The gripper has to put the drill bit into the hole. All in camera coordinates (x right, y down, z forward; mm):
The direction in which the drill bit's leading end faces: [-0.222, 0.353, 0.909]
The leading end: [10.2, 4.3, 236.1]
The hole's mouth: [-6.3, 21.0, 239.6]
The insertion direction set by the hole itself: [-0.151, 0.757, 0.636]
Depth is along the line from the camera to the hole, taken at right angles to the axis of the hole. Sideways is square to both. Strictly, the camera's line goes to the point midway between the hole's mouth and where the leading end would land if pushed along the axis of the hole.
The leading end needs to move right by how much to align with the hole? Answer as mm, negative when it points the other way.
-13
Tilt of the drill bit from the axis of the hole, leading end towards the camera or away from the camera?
away
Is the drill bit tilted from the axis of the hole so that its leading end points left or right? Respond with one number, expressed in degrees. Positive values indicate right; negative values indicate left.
-9.2
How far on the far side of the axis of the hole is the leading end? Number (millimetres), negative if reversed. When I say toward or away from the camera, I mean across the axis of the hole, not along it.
10
